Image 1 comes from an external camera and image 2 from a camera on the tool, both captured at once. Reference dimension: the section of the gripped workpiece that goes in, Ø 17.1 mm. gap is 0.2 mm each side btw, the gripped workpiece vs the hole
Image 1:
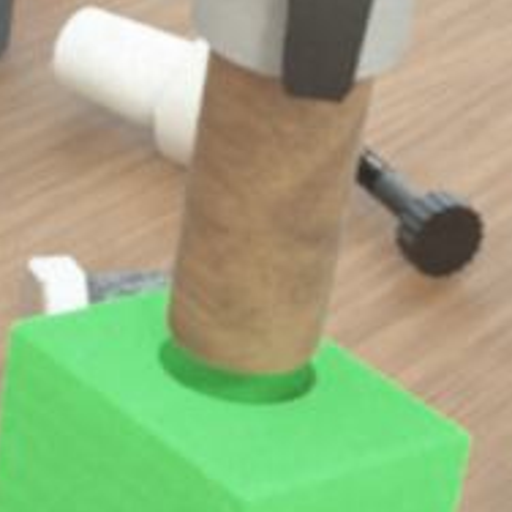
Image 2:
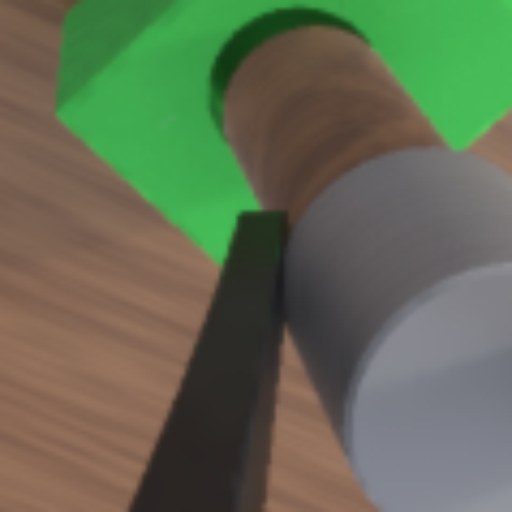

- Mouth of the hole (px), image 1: [236, 365]
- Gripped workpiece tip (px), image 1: [243, 326]
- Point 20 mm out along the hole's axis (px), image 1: [265, 199]
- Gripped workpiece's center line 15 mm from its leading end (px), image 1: [264, 209]
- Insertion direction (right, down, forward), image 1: [-0.11, 0.89, 0.44]
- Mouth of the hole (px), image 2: [296, 92]
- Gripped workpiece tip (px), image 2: [310, 111]
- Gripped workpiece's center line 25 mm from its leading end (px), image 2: [376, 215]
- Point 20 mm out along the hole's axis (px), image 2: [314, 171]
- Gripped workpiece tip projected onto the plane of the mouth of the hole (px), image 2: [305, 91]
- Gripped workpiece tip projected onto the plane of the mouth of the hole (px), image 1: [236, 369]
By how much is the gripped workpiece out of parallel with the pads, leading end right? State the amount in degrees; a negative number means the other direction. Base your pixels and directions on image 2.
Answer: -15.5
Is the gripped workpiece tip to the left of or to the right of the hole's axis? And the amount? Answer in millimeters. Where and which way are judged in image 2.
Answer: 0.9 mm right
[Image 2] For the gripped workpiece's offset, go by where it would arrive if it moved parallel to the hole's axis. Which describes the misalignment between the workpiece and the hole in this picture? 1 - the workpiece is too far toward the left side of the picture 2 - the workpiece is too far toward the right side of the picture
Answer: 2
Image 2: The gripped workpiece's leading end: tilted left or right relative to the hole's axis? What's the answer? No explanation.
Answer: Left
